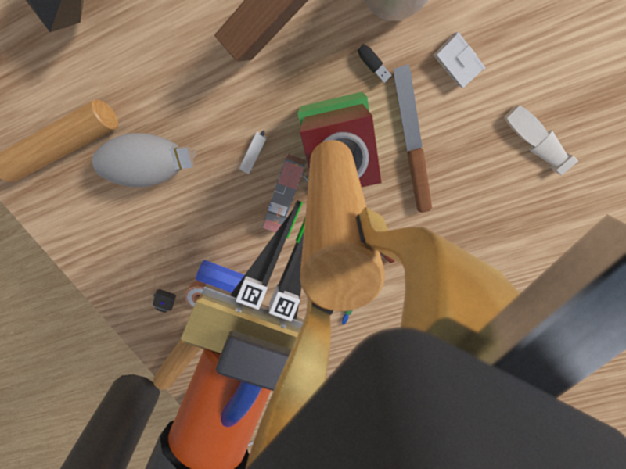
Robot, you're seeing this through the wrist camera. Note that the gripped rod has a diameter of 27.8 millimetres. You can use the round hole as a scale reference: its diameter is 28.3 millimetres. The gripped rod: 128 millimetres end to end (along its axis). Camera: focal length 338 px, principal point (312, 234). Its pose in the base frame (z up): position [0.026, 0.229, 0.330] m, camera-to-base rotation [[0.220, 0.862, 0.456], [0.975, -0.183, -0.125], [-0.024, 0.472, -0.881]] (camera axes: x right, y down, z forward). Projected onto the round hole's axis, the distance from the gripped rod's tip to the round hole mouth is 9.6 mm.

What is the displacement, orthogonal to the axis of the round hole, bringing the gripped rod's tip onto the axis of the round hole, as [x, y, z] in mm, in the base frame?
[3.3, 7.1, 0.0]
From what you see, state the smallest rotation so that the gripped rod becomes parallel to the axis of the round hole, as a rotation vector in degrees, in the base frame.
[0, -2, 0]
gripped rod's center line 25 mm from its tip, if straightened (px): (332, 172)
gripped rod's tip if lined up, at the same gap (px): (343, 163)
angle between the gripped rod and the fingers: 3°
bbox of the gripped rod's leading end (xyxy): [312, 141, 350, 178]
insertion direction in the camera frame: [0.02, -0.47, 0.88]
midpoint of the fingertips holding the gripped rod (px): (343, 251)
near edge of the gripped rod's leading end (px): (328, 142)
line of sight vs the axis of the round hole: 16°
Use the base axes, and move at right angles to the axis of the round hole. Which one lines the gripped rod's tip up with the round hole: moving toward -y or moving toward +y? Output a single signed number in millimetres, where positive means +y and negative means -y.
7
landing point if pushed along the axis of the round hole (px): (331, 156)
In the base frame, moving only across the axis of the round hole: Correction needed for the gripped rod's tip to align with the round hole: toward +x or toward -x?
+x
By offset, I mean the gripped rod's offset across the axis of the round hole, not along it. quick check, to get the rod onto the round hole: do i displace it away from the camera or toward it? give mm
away from the camera, 3 mm
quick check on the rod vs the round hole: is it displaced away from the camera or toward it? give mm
toward the camera, 3 mm
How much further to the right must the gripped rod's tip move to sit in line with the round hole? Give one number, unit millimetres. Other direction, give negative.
7
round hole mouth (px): (342, 159)
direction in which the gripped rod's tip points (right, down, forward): [0.02, -0.50, 0.87]
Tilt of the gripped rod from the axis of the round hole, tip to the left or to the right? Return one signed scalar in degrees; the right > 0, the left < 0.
0
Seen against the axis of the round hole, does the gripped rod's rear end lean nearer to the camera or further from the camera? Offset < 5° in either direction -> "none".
none
